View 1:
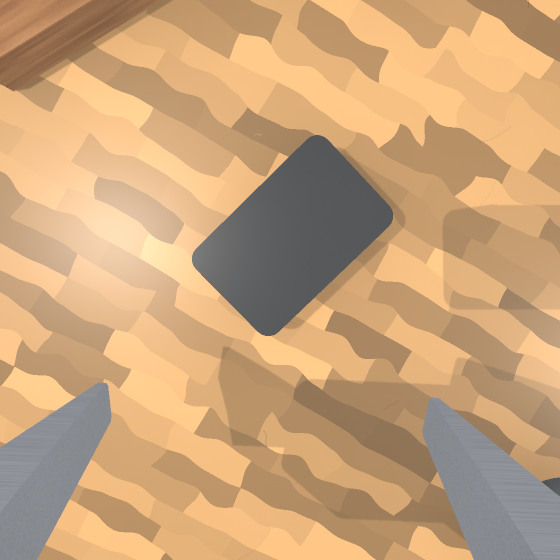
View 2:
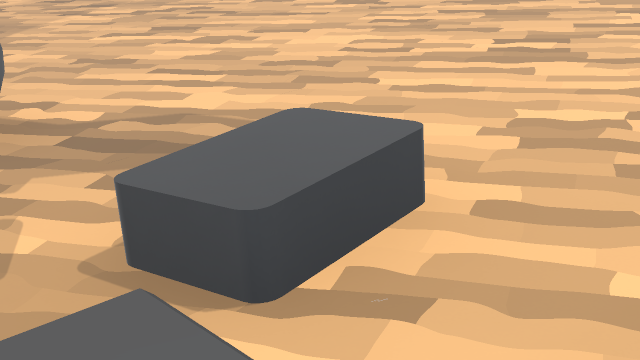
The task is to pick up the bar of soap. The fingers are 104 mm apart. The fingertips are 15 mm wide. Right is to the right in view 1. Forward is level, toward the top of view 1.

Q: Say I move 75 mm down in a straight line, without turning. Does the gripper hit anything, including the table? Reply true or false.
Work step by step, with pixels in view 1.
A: Path of the gripper's tip: (268, 407) to (271, 349)
Height above the table: 65 mm to -10 mm
After 64 mm, a finger hits the table at (379, 370).
Answer: true
